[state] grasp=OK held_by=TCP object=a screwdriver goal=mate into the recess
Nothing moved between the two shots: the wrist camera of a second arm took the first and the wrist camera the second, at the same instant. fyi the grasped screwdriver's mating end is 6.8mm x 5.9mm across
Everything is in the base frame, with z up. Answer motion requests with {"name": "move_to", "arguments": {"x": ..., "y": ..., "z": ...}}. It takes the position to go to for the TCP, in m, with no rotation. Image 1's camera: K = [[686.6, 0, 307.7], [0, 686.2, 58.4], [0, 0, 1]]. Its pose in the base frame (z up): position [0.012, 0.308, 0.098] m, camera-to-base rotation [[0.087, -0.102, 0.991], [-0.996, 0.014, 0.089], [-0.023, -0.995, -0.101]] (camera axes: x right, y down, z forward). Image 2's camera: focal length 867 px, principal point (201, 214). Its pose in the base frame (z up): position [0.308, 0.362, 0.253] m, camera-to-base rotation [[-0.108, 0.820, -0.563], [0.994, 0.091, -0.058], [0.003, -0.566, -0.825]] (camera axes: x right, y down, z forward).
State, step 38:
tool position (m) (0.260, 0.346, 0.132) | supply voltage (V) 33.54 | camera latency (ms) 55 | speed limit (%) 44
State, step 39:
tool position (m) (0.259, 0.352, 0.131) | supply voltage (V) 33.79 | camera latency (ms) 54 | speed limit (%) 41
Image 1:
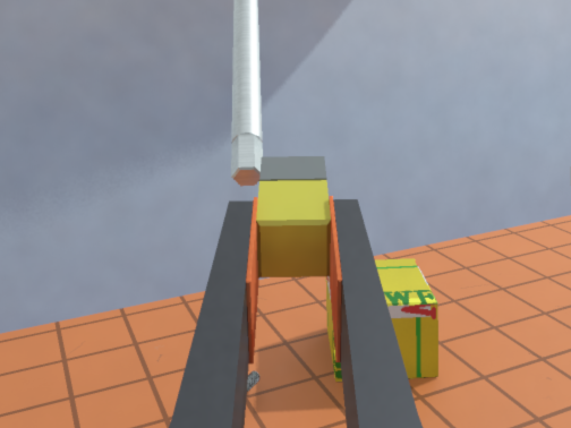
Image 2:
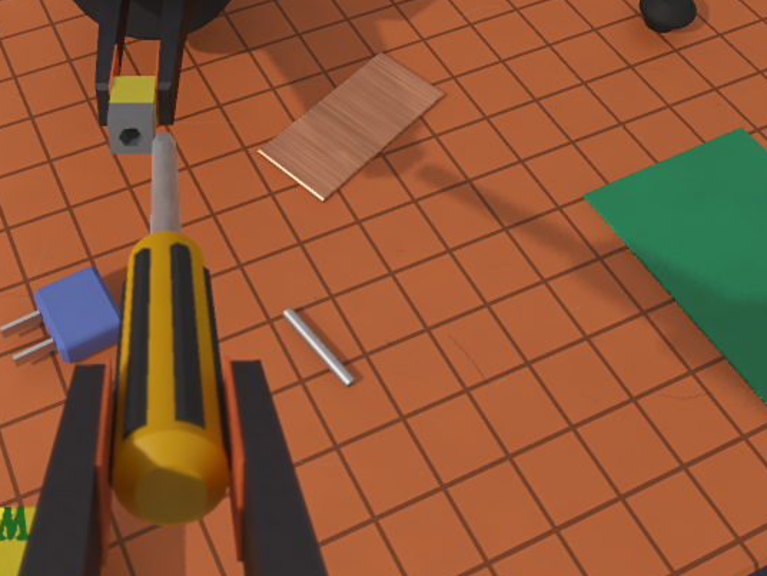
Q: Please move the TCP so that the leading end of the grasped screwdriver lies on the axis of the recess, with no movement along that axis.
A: {"name": "move_to", "arguments": {"x": 0.260, "y": 0.342, "z": 0.131}}
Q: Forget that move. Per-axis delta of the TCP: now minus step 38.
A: (-0.001, 0.006, -0.001)
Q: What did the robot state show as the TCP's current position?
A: (0.259, 0.352, 0.131)
